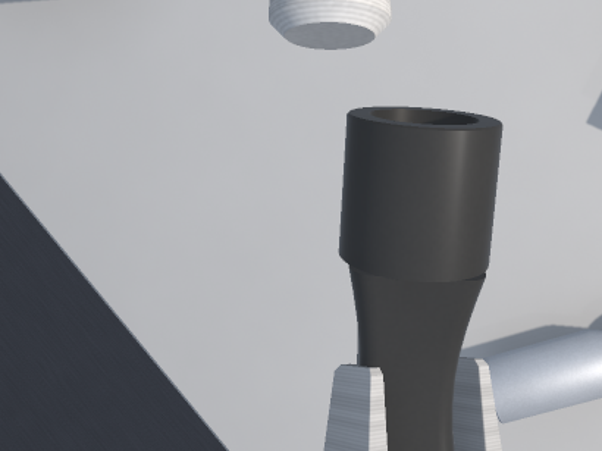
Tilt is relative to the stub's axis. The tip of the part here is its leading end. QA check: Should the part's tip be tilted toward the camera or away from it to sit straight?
The tip should be tilted 19° away from the camera.
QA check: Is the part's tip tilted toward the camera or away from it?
The tip is tilted 19° toward the camera.
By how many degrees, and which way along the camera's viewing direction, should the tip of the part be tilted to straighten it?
19° away from the camera
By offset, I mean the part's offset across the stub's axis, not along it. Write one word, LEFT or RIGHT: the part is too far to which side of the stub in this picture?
RIGHT
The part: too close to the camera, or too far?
Too far
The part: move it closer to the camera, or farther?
Closer
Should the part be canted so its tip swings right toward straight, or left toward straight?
Left
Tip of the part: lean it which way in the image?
Left
